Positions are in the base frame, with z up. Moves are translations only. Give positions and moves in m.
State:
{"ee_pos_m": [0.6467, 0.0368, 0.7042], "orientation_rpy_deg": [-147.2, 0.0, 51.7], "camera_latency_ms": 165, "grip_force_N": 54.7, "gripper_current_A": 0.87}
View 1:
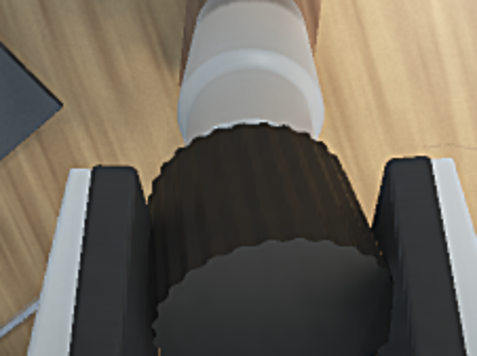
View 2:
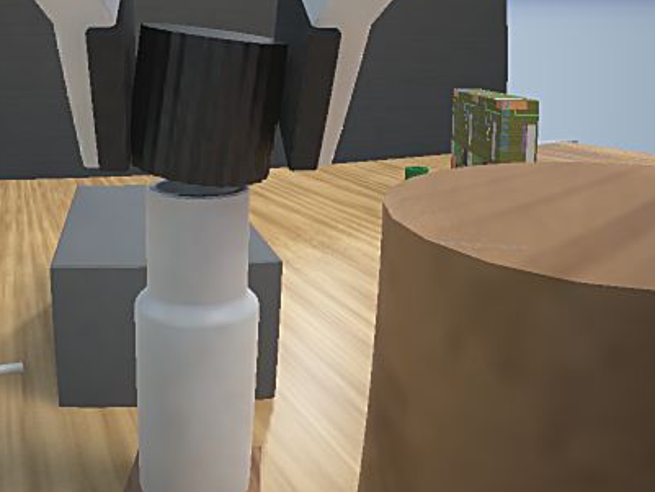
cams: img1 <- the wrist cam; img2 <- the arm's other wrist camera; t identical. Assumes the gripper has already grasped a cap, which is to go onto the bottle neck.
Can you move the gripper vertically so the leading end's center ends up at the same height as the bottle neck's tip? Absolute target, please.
[0.6467, 0.0368, 0.7000]
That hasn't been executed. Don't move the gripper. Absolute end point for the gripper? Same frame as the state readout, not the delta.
[0.6467, 0.0368, 0.7042]
